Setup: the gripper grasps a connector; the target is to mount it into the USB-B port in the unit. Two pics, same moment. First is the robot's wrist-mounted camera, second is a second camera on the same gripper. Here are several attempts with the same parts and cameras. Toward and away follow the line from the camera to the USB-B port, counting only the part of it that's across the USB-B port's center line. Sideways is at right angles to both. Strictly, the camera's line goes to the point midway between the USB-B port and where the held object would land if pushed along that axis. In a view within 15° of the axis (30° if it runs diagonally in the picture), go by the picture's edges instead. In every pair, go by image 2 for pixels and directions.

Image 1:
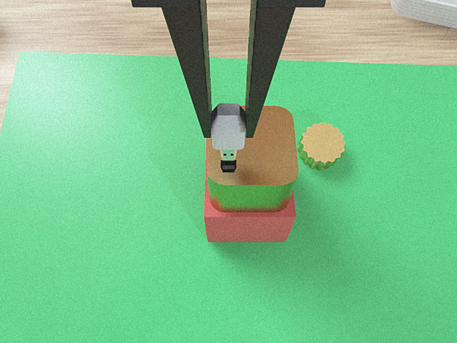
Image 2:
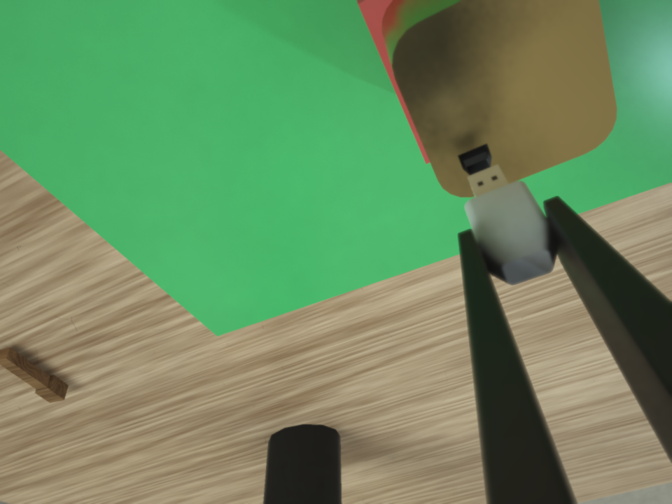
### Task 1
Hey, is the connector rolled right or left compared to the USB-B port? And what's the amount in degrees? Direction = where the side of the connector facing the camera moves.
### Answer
0.0°

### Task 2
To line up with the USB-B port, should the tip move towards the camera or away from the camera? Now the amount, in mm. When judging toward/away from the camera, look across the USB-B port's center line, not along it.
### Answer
0 mm

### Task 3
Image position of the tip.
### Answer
(486, 181)

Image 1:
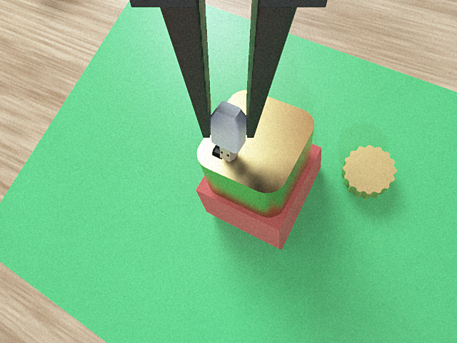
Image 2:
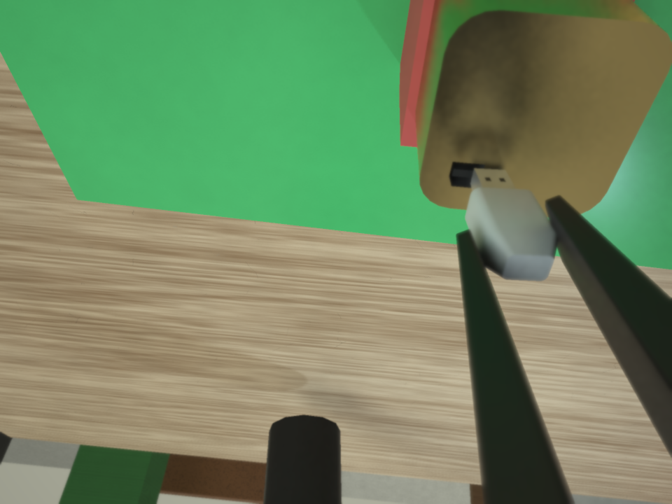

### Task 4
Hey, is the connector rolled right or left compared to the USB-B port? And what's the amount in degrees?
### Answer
Left, 0.2°

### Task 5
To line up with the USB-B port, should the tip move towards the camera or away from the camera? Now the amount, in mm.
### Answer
Towards, 2 mm

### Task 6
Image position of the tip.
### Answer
(486, 181)

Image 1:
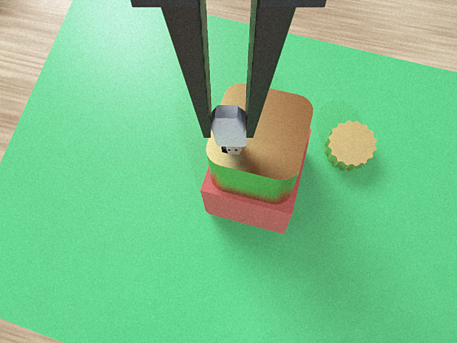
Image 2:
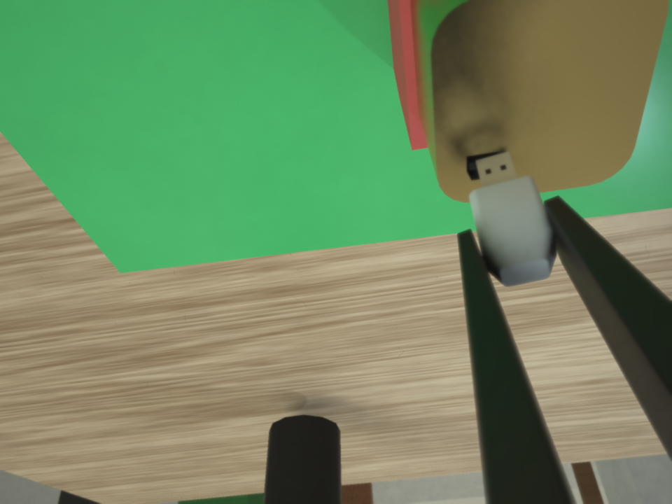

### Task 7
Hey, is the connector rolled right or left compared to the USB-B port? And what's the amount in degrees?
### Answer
Left, 11.5°

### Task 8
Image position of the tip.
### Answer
(494, 166)

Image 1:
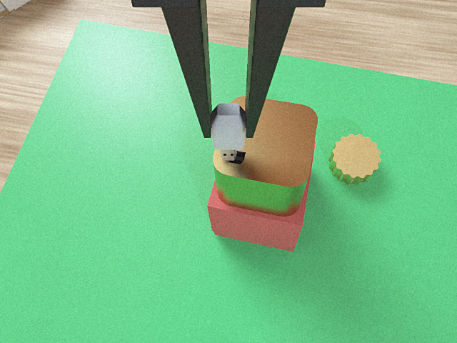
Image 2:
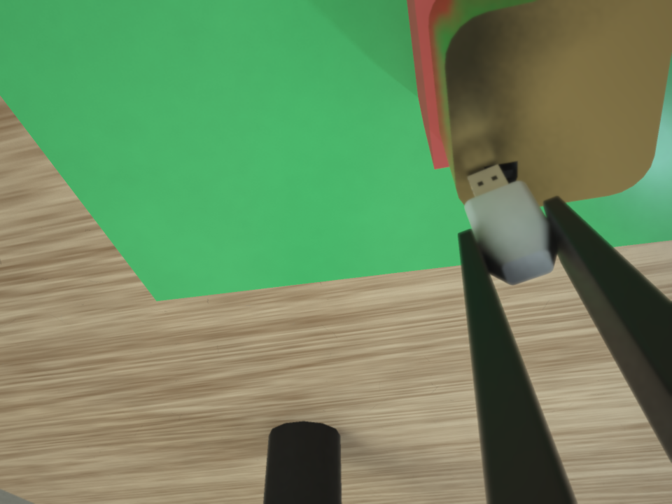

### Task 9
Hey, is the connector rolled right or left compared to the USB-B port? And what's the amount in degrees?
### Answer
Left, 13.7°

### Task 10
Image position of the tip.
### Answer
(486, 181)
